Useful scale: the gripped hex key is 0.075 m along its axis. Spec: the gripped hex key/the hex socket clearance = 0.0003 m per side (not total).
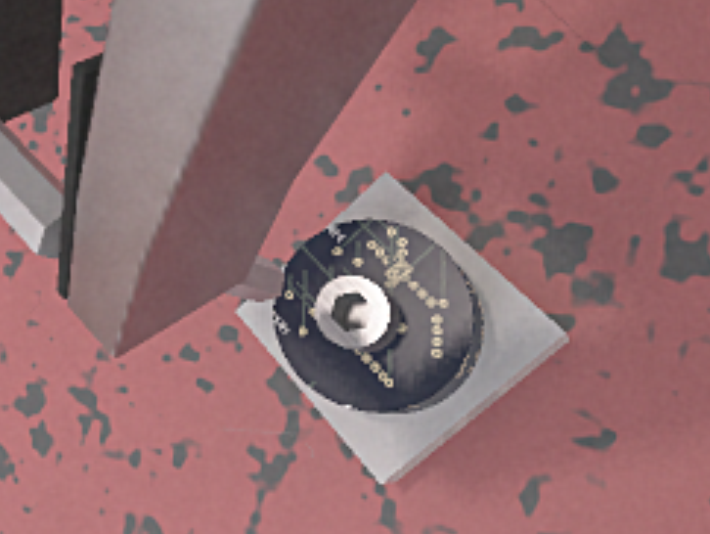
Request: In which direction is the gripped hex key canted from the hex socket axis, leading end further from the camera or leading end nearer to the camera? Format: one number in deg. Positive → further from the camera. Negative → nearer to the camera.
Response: -0.3
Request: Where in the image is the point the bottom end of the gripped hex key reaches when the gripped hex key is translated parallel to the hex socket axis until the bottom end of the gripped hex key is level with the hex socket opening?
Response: (318, 304)
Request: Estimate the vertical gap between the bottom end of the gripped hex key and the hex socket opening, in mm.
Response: 33.0 mm
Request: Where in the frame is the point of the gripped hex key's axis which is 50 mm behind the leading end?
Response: (131, 239)
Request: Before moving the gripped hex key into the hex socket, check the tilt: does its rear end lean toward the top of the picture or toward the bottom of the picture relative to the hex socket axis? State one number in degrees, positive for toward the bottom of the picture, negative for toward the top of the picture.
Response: 2.6
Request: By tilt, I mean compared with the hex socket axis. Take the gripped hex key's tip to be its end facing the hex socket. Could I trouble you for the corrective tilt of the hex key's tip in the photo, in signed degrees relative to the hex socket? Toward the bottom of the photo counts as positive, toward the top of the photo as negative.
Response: +2.6°
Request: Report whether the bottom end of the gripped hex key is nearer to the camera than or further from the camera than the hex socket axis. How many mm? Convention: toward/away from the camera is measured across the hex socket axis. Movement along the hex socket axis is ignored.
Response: further, 6.6 mm
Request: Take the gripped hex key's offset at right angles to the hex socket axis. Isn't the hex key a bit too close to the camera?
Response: No
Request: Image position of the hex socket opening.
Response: (351, 311)
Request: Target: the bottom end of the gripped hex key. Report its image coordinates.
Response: (265, 281)
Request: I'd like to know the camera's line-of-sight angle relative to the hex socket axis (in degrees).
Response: 15.1°
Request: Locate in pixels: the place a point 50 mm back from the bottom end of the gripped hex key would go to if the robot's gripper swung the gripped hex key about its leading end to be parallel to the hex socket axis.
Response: (140, 224)
